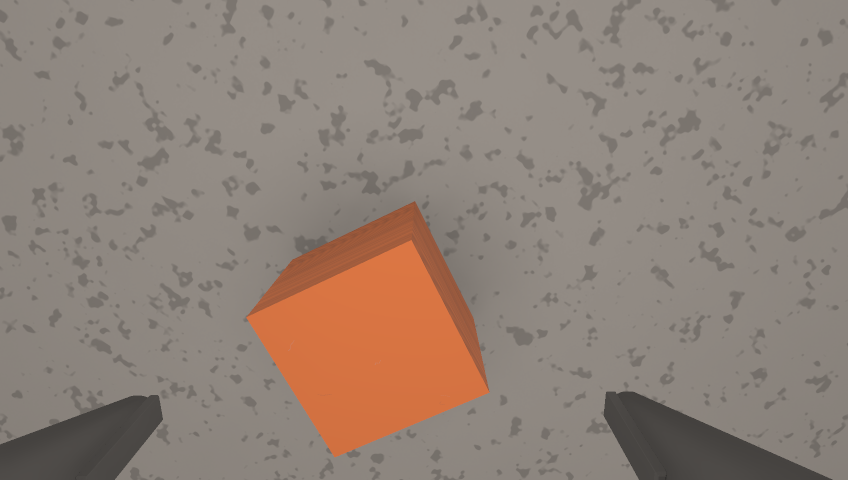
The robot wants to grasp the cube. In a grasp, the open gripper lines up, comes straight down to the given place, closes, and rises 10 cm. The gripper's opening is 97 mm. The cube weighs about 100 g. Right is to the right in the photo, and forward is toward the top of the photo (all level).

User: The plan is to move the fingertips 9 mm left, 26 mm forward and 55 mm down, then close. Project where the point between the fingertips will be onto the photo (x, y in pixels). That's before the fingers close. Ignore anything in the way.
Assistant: (365, 226)

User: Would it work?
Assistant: No.

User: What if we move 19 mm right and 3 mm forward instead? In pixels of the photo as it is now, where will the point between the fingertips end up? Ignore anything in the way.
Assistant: (471, 394)

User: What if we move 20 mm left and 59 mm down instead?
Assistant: (335, 300)
